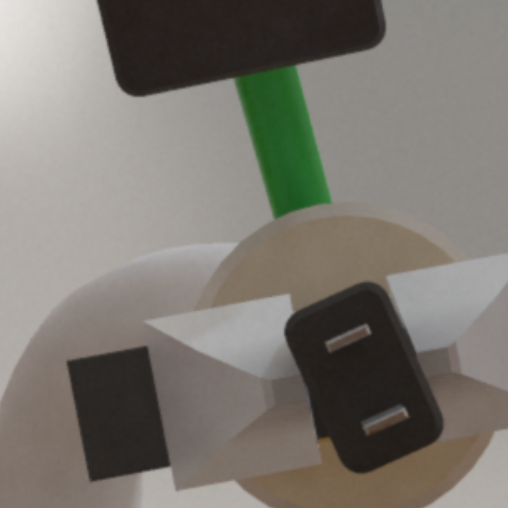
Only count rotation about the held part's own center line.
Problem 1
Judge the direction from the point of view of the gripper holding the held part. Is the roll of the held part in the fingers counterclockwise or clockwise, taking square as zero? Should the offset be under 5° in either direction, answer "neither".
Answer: clockwise

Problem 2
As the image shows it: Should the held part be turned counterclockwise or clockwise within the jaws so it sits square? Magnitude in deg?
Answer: 13.8° clockwise

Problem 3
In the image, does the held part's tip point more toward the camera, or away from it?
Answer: toward

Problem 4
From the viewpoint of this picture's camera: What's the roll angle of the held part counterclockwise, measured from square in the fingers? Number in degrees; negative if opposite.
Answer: 13.8
